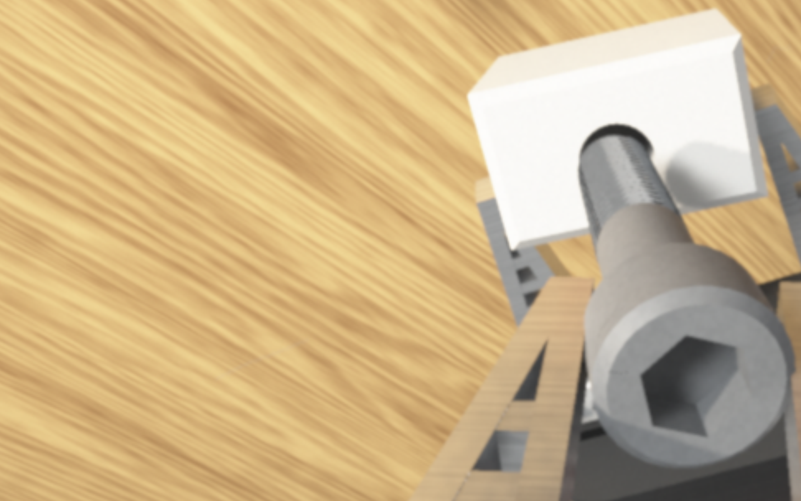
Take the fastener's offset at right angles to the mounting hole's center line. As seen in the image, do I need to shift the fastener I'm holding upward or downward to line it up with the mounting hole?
downward

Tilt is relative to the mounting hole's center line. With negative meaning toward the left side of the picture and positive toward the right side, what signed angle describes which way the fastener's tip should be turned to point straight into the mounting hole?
+6.8°
